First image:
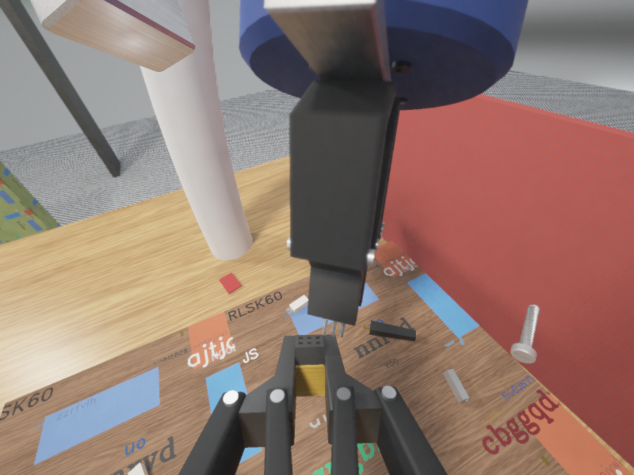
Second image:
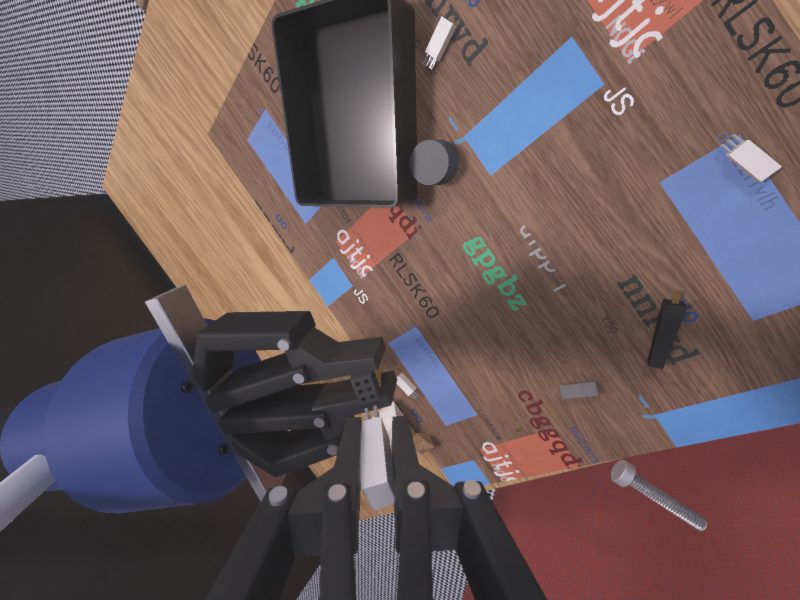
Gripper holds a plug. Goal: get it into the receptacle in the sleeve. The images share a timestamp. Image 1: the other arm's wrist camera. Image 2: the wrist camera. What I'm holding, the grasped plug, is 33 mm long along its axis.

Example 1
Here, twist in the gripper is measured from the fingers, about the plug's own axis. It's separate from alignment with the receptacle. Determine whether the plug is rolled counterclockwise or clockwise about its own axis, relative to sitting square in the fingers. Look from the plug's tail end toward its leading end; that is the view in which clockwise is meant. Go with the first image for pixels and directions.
counterclockwise
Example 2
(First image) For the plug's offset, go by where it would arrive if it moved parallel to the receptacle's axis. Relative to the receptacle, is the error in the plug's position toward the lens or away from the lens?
Away from the lens
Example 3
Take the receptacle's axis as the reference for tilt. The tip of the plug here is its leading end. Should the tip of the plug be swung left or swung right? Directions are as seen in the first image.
It should be swung right.
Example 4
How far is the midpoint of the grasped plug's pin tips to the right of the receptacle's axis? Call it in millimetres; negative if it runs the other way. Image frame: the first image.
9.3
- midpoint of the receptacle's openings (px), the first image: [309, 339]
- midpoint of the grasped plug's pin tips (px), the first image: [332, 333]
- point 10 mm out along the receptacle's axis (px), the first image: [309, 317]
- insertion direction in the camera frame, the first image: [0.01, 0.97, 0.23]
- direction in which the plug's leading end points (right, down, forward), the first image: [-0.15, 0.97, 0.18]
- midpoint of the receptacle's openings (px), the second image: [365, 390]
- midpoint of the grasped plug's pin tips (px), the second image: [373, 414]
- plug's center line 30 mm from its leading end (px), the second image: [378, 486]
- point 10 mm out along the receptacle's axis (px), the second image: [363, 406]
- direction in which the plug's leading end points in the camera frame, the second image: [-0.12, -0.45, 0.89]
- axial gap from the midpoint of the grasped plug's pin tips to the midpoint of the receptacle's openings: 2.5 mm
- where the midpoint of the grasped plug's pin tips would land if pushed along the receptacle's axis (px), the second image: [373, 410]
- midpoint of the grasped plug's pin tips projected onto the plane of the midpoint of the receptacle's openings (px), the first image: [332, 339]
